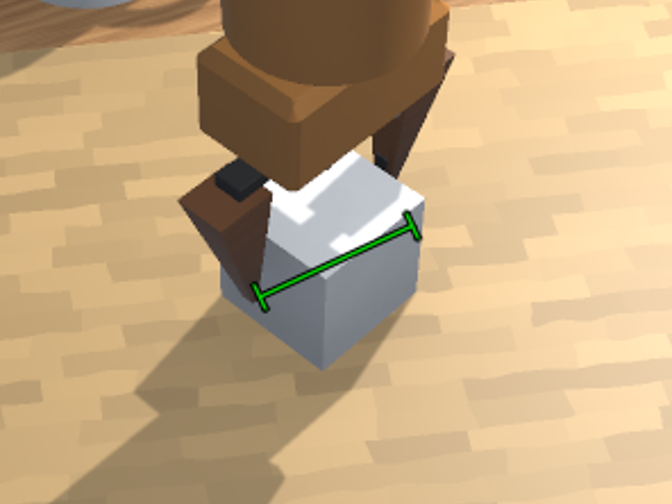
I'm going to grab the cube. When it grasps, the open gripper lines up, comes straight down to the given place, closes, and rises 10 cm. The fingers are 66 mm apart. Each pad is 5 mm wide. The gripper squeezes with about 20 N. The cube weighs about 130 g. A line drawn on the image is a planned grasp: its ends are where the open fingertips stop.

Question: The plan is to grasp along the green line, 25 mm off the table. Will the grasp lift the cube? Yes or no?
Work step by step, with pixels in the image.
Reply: Open fingertips: [259, 296] and [412, 225]
Way in: clear.
The fingers overlap it by 27 mm from their tips.
Width at the pads: 54 mm
Once gripped, the pads press on it about 15° from head-on.
Weight: about 130 g
Center of mass: [319, 248], 8 mm horizontally from the middle of where it's gripped
The pads can hold that.
Answer: Yes
